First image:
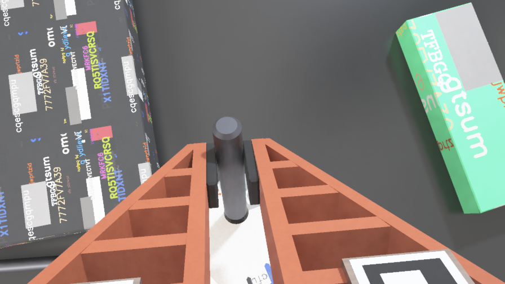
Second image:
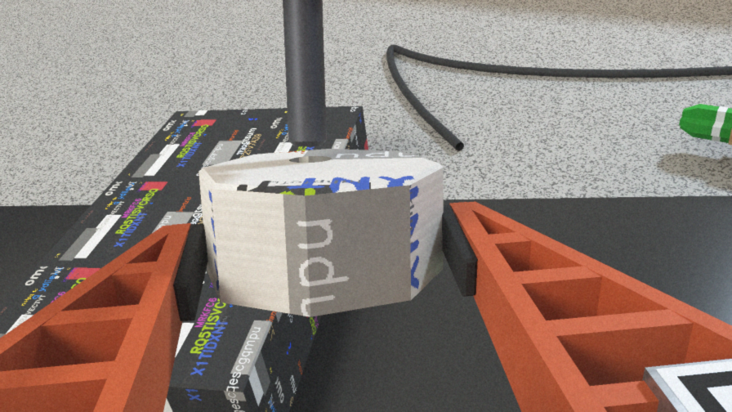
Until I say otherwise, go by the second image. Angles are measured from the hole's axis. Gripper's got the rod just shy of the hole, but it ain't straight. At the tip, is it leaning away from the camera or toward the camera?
Toward
